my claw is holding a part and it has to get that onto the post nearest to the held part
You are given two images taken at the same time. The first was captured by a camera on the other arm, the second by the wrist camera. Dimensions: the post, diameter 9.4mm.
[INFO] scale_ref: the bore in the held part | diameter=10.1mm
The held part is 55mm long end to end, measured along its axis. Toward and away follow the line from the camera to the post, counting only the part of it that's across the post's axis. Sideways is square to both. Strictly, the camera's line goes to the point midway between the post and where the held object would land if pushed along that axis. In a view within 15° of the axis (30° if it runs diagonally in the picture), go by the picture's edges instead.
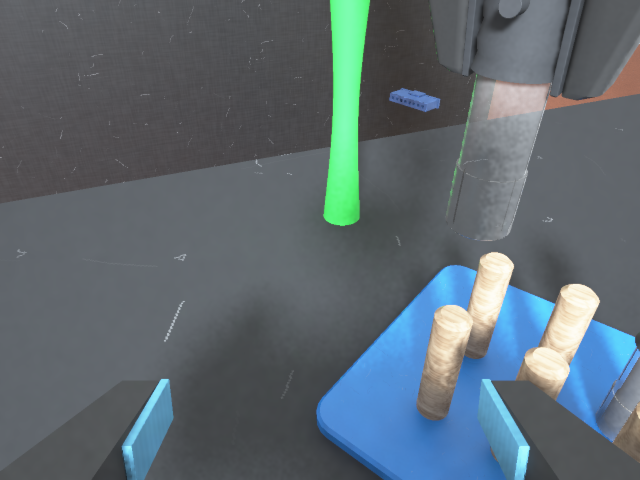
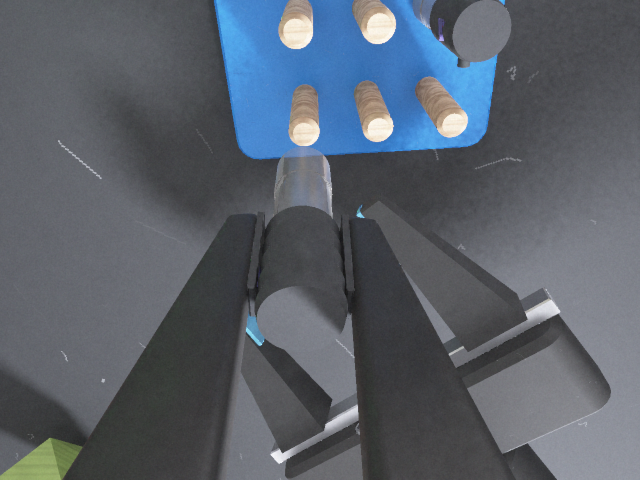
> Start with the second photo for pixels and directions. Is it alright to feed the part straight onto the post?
Yes. It's lined up and straight, so slide it straight on.
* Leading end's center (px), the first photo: (477, 223)
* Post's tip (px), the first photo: (454, 313)
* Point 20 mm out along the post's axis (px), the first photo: (470, 247)
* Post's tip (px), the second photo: (303, 133)
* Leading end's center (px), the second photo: (303, 170)
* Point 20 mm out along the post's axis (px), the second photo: (302, 160)
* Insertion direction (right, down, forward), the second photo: [-0.02, -0.54, 0.84]
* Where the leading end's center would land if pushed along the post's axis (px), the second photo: (304, 133)
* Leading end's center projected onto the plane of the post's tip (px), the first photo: (455, 314)
